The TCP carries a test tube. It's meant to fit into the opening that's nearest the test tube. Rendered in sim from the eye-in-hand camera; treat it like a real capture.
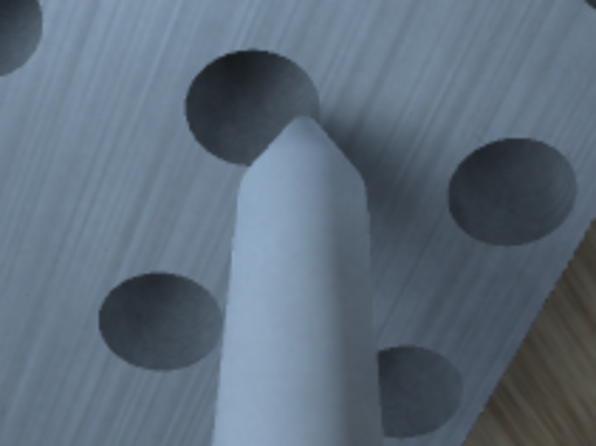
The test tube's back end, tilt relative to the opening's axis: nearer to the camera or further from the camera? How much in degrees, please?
Further, 3 deg
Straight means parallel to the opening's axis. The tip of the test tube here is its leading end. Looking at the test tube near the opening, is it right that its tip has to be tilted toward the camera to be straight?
No
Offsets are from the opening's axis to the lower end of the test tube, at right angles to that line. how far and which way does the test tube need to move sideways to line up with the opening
8.7 mm left
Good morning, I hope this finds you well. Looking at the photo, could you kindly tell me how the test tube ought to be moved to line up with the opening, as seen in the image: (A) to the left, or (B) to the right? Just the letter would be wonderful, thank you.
A
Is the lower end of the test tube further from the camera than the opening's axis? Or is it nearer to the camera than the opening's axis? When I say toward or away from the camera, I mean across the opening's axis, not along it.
Further
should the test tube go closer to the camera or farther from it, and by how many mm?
closer to the camera, 2.8 mm
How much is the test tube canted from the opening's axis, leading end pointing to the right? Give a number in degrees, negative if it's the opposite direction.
2
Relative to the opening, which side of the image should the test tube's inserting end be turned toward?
Left
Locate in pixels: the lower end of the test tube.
(303, 128)
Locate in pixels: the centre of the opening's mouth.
(252, 109)
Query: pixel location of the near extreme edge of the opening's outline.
(252, 49)
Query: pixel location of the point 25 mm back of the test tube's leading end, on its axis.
(301, 230)
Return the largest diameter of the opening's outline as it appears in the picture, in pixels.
135 px
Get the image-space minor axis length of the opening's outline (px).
116 px
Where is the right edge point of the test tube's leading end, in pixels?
(318, 128)
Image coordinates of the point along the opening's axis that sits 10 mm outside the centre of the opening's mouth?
(251, 143)
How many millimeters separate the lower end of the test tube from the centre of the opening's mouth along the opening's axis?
1.5 mm
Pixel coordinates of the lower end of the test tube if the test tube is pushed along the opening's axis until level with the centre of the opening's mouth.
(303, 123)
